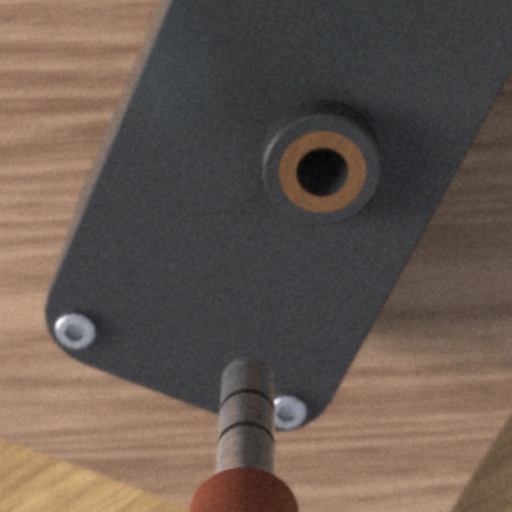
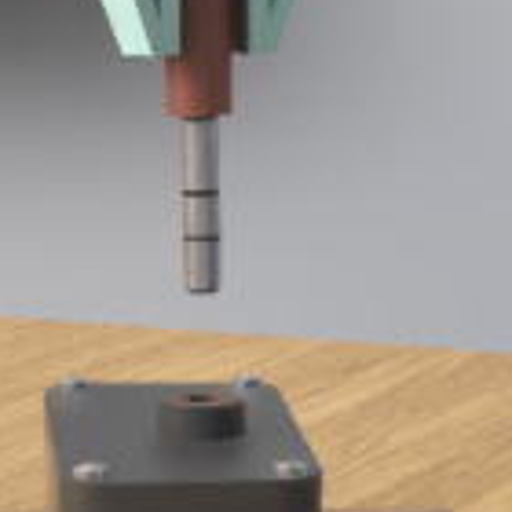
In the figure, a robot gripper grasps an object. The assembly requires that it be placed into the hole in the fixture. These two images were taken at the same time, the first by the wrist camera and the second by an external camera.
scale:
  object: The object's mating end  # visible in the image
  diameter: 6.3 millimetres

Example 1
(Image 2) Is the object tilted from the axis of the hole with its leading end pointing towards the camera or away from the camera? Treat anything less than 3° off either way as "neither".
neither
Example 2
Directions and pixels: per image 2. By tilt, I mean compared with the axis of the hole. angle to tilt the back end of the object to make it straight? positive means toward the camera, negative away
+2.3°
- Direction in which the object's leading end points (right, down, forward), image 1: [0.00, -0.43, 0.90]
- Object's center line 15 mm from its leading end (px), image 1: (246, 439)
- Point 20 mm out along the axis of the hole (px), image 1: (328, 236)
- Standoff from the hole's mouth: 22 mm
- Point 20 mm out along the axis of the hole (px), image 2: (201, 285)
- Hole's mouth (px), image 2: (201, 398)
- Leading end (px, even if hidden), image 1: (248, 376)
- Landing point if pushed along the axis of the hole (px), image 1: (250, 296)
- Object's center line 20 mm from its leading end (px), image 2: (200, 174)
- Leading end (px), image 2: (203, 293)
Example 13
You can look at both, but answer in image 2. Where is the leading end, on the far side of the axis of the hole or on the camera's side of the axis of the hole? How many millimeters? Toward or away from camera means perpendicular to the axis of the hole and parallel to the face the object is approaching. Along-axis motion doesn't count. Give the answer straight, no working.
20 mm to the camera's side
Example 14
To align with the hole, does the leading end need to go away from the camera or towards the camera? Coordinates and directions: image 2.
Away
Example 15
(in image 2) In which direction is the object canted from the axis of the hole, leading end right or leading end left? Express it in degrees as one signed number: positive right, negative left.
1.2
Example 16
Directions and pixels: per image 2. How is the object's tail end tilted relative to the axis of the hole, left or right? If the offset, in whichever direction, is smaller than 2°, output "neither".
neither
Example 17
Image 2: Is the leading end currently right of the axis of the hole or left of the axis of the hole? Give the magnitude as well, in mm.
0 mm
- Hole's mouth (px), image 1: (322, 172)
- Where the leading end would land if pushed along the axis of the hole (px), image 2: (203, 419)
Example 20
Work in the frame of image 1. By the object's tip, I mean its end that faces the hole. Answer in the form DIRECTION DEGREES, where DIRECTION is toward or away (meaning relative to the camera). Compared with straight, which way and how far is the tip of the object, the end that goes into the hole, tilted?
away 2.6
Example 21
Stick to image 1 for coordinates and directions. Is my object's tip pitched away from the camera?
Yes.
